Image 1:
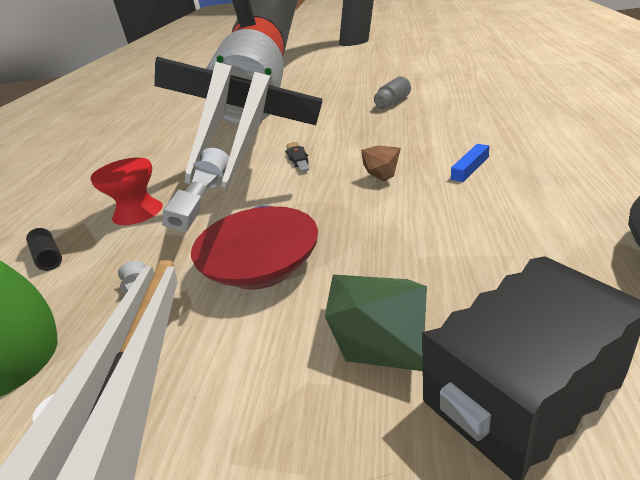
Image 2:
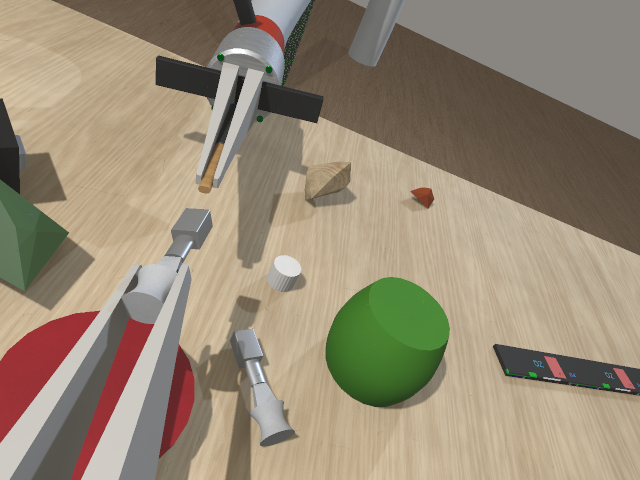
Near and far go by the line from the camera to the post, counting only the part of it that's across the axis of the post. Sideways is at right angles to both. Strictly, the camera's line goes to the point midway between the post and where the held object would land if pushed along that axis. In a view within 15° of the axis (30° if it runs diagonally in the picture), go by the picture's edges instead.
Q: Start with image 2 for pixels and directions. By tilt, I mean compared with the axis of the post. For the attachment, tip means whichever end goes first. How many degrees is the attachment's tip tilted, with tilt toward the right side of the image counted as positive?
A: 7°
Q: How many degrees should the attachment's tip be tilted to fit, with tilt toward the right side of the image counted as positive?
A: -7°
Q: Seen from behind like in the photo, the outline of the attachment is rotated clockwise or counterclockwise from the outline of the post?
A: counterclockwise
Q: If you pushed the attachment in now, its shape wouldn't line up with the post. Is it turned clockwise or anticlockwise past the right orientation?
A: It's turned anticlockwise past it.
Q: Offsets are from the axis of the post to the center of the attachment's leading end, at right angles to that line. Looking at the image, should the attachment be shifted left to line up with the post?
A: Yes
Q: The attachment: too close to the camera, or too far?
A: Too close
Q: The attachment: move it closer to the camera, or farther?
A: Farther
